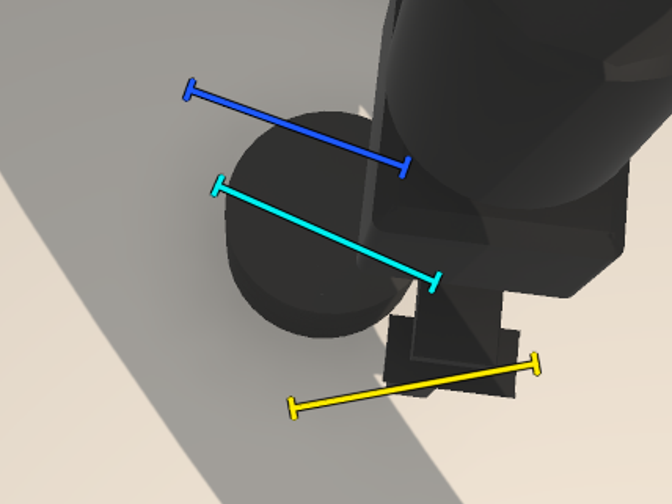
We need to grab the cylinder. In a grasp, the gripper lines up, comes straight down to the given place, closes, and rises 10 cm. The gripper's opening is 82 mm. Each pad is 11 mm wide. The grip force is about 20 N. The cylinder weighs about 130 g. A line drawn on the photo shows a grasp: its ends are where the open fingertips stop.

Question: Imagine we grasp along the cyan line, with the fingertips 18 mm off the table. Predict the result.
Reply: It's held firmly, and lifts cleanly.
